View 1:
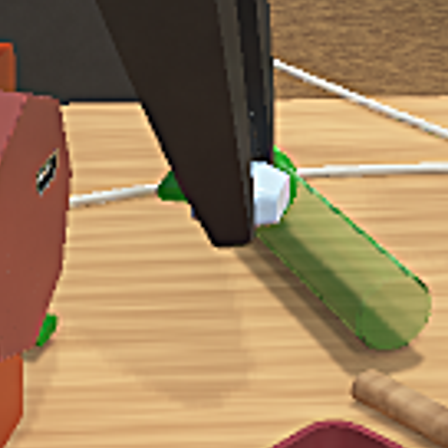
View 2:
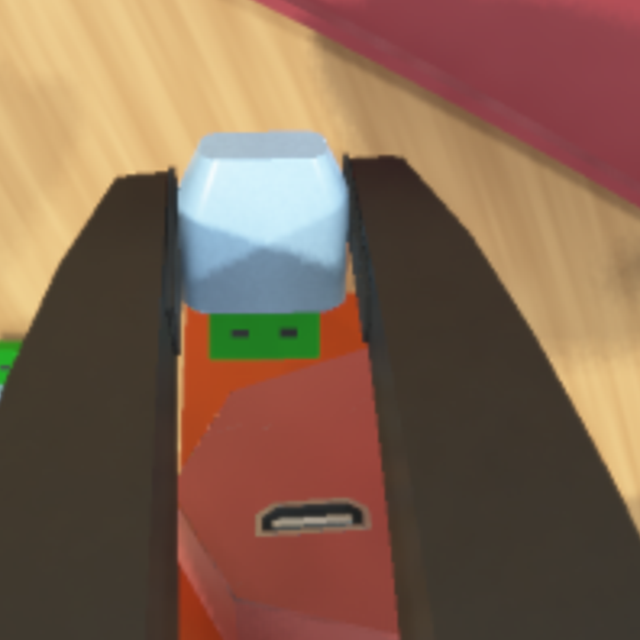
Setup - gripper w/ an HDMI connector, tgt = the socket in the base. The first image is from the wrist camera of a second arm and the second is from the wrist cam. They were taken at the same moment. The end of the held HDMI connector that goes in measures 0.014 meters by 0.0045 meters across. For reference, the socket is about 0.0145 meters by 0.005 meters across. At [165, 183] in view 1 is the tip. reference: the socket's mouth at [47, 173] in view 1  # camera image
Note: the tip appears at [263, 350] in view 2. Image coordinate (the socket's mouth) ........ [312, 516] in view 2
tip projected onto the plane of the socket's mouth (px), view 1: [53, 171]
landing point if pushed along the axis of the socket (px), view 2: [274, 511]

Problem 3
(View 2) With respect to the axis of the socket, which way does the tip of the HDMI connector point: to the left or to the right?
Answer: left
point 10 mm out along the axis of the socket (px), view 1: [86, 178]

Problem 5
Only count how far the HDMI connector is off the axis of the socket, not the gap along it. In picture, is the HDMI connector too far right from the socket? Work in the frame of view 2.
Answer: No

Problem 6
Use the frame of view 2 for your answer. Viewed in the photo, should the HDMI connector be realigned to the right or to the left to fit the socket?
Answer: Right

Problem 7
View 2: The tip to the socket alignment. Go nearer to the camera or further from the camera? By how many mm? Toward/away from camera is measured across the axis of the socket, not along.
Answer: 2 mm nearer

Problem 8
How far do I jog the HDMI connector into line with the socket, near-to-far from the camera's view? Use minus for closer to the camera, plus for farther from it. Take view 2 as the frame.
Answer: -2 mm
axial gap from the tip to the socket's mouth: 28 mm
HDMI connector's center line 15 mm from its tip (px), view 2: [263, 250]
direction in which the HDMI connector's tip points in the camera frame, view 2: [0.05, 0.85, 0.53]
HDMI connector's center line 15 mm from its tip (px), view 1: [225, 191]
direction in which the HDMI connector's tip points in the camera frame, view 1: [-0.95, -0.10, 0.30]

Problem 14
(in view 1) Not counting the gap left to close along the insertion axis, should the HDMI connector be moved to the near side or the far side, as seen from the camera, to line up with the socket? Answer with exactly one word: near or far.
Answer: near

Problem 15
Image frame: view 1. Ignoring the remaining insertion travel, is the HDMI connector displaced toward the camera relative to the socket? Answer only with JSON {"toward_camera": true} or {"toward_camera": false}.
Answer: {"toward_camera": false}
